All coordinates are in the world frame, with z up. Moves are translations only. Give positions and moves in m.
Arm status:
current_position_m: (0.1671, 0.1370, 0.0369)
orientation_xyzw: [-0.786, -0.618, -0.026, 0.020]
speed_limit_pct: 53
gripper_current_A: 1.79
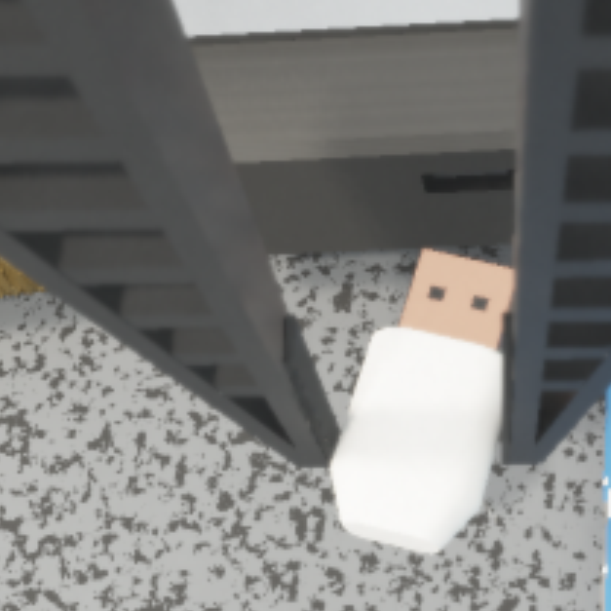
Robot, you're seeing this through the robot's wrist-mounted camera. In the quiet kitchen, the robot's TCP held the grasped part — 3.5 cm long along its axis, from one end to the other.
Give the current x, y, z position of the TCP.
(0.1671, 0.1370, 0.0369)
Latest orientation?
[-0.786, -0.618, -0.026, 0.020]
